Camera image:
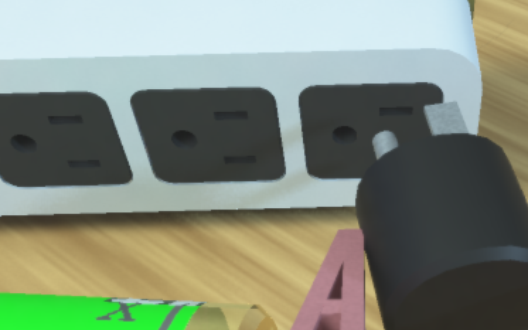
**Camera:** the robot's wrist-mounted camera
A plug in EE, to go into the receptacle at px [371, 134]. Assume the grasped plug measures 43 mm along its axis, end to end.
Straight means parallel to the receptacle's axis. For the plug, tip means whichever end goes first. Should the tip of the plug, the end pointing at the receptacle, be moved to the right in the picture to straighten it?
Yes
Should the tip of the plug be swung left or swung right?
It should be swung right.
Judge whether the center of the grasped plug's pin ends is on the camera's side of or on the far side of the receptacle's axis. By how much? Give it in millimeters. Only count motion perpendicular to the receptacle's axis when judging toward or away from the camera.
9 mm to the camera's side
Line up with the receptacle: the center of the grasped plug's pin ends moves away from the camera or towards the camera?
Away
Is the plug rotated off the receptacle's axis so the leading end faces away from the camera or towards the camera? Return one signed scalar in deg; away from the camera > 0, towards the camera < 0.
-0.9
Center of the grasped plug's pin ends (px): [413, 134]
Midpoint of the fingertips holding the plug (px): [451, 238]
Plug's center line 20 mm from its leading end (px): [437, 208]
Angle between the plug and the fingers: 19.4°
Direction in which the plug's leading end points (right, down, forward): [-0.20, -0.78, 0.60]
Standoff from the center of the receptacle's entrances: 11 mm
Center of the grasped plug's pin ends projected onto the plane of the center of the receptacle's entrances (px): [410, 98]
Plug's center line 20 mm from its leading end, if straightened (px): [418, 209]
